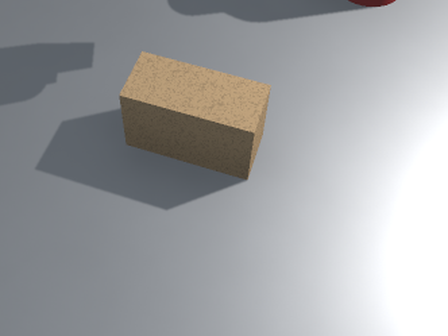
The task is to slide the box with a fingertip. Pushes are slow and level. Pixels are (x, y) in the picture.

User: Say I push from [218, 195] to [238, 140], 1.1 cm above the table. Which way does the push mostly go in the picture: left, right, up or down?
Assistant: up

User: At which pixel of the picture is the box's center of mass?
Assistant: [195, 116]

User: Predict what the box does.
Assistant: It slides, and turns counterclockwise by about 25° (seen from above).
